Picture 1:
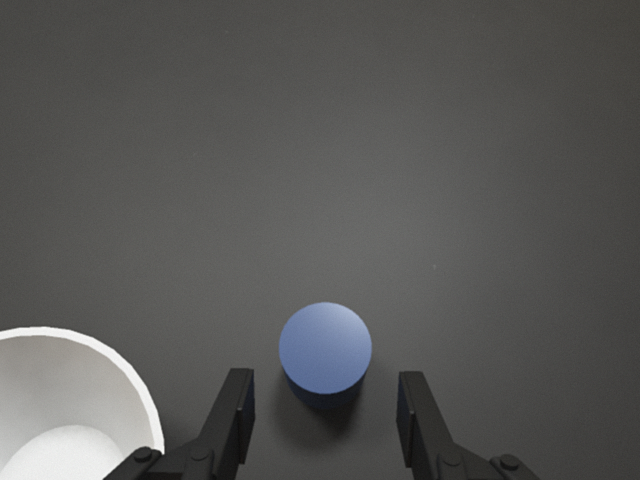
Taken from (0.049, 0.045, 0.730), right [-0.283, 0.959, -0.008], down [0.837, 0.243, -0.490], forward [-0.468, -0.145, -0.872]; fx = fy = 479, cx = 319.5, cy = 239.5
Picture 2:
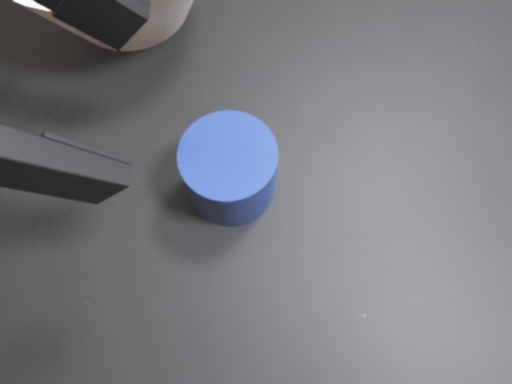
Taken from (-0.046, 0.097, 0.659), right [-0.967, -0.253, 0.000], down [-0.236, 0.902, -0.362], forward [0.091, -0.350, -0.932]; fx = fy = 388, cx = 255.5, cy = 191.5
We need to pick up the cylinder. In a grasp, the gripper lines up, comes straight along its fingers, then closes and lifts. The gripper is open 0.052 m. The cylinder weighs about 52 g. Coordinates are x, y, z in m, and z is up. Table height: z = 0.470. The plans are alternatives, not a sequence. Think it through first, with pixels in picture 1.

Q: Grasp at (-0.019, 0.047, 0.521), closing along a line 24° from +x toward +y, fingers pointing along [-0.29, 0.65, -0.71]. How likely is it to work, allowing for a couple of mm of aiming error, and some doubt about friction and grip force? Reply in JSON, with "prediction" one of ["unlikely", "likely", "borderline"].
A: Open fingertips: (361, 289) and (383, 402)
Their height above the table: 0.051 m
Way in: clear.
Between the pads: nothing. They close 0.007 m short of it.
Answer: {"prediction": "unlikely"}

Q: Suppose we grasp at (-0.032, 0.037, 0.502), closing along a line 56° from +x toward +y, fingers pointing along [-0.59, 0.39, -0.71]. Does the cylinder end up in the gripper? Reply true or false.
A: Open fingertips: (321, 287) and (391, 364)
Their height above the table: 0.032 m
Way in: clear.
The fingers overlap it by 0.020 m from their tips.
Width at the pads: 0.043 m
Once gripped, the pads press on it head-on.
Weight: about 52 g
Center of mass: (325, 357)
The pads can hold that.
Answer: true

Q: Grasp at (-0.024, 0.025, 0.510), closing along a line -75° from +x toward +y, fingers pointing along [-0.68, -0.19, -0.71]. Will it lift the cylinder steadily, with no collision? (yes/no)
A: Open fingertips: (272, 325) and (381, 327)
Their height above the table: 0.040 m
Way in: clear.
The fingers overlap it by 0.008 m from their tips.
Width at the pads: 0.043 m
Once gripped, the pads press on it head-on.
Weight: about 52 g
Center of mass: (325, 357)
The pads can hold that.
Answer: yes
